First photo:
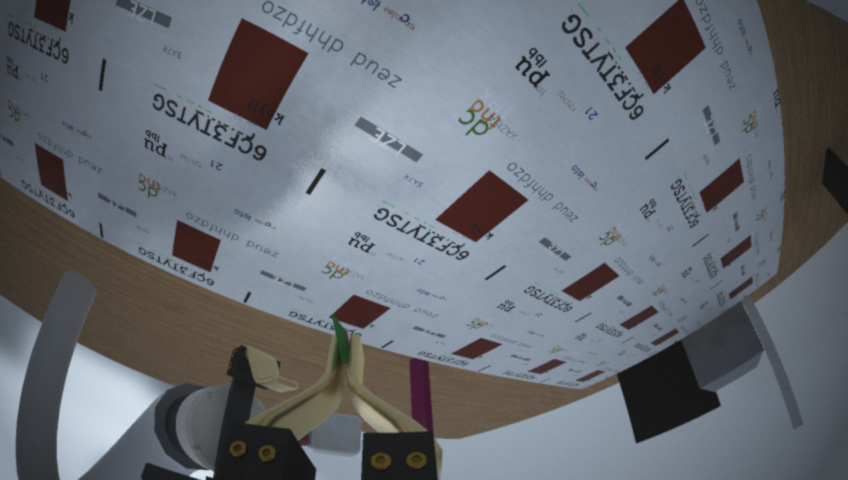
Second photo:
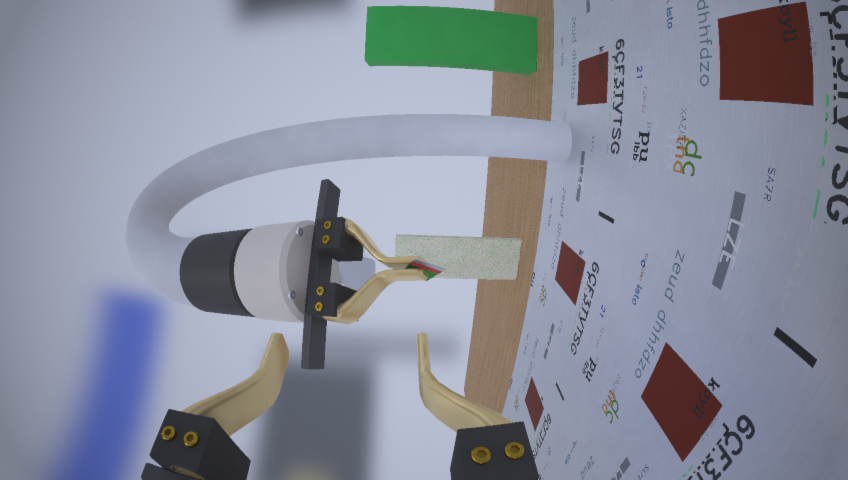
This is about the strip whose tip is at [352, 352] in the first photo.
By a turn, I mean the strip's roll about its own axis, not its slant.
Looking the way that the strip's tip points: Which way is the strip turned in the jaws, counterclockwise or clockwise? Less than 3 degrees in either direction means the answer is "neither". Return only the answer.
counterclockwise
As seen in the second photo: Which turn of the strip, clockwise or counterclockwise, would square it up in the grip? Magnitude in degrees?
counterclockwise, 14 degrees
